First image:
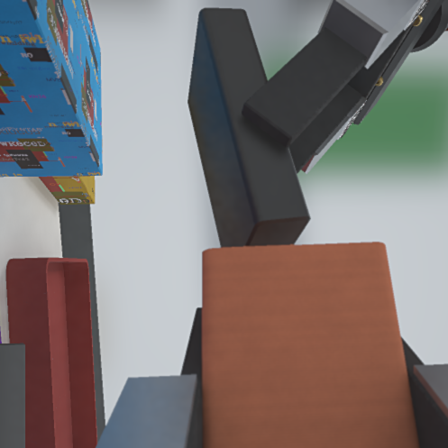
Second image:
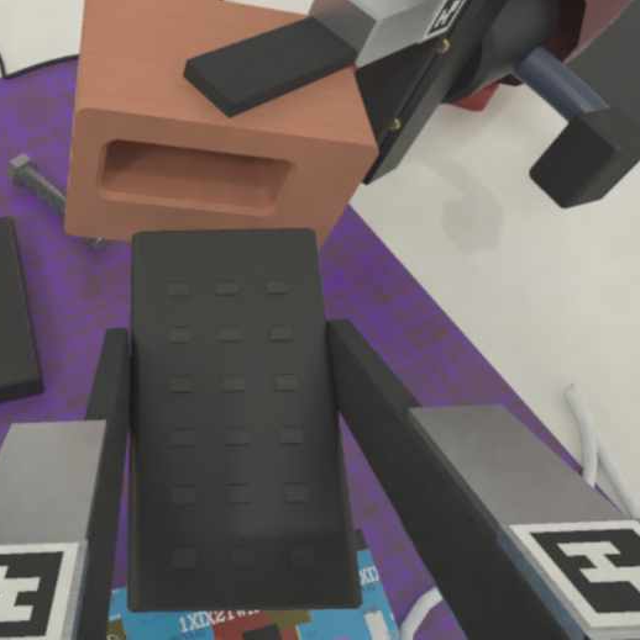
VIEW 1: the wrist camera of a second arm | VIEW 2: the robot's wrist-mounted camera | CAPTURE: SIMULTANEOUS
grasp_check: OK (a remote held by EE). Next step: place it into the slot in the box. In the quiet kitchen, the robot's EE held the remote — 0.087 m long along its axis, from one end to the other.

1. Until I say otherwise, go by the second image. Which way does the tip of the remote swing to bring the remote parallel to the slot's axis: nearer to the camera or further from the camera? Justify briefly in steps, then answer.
Tip at [222, 244]
50 mm back along its center line: [232, 431]
If it were straight, that would be at [240, 418]
The difference has a component of 15.4 px further from the camera
At about 1.7 px/mm, that's 15.4 / 1.7 = 9.1 mm
Its back end leans asin(9.1 / 50) = 10° that way, so its tip points nearer to the camera
=> Further
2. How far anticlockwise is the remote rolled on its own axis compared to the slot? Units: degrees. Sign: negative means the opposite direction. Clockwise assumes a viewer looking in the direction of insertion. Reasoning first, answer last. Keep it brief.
Across its tip, its midline runs from [136, 246] to [307, 242]
Matched to the slot, that would run from [137, 237] to [302, 251]
So it's rolled about 12° anticlockwise
=> +12
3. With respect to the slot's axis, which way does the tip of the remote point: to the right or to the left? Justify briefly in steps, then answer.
Tip at [222, 244]
50 mm back along its center line: [232, 431]
If it were straight, that would be at [240, 418]
The difference has a component of 8.8 px to the left
At about 4.38 px/mm, that's 8.8 / 4.38 = 2.0 mm
Its back end leans asin(2.0 / 50) = 2° that way, so its tip points to the right
=> Right
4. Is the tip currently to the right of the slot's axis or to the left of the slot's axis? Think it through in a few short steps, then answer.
Tip at [222, 244], slot at [195, 180]
Gap along the axis ≈ 13.0 mm
Pushed straight in, it lands at [218, 208]
Its miss has a component of 20.0 px to the right
Scale that way ≈ 3.66 px/mm
Offset = 20.0 / 3.66 = 5.5 mm
=> Right
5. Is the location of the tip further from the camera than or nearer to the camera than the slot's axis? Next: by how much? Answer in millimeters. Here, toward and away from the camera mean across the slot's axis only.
Further, 11.9 mm
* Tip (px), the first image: [265, 256]
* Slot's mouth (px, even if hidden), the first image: [295, 300]
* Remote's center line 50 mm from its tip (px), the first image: [233, 135]
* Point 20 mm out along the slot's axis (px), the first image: [291, 247]
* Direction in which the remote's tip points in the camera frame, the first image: [0.23, 0.91, -0.35]
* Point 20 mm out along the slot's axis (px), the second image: [200, 238]
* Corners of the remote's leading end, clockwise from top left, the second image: [134, 231], [313, 227], [302, 256], [138, 259]
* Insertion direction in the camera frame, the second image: [-0.04, -0.81, 0.59]
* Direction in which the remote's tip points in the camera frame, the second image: [-0.02, -0.90, 0.43]
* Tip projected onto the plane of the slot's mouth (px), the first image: [268, 292]
